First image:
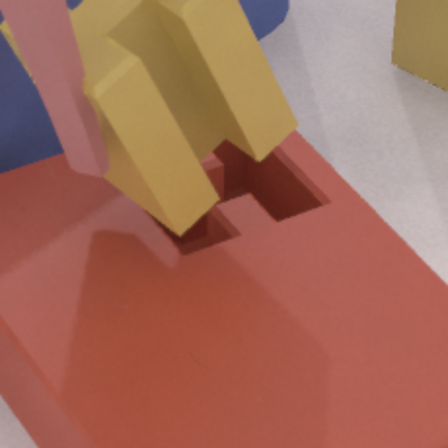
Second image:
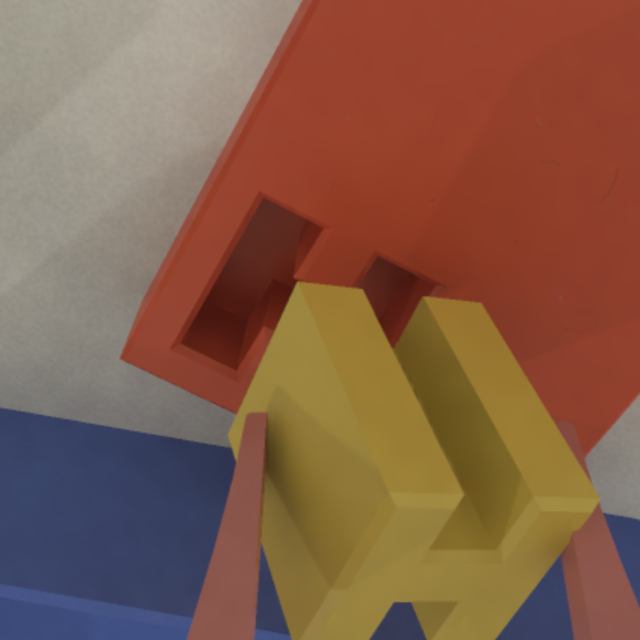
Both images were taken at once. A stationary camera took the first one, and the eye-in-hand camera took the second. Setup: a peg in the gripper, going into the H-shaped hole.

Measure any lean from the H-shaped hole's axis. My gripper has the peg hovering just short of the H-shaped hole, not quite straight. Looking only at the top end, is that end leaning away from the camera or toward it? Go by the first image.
Toward the camera.
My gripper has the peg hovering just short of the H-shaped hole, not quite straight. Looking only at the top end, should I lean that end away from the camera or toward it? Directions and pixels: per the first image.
Away from the camera.
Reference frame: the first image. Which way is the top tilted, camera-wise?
Toward the camera.
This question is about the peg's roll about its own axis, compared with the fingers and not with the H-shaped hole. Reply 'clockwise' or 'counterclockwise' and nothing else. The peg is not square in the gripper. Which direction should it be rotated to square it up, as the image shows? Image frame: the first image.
counterclockwise
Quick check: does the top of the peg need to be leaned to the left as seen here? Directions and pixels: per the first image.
No.
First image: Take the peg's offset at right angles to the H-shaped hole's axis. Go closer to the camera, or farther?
Farther.
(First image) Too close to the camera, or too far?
Too close.
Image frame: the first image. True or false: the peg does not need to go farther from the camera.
False
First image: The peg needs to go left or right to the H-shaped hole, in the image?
Right
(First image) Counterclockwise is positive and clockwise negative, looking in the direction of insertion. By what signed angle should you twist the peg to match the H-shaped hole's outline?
-8°
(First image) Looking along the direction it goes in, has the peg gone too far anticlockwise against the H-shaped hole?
Yes
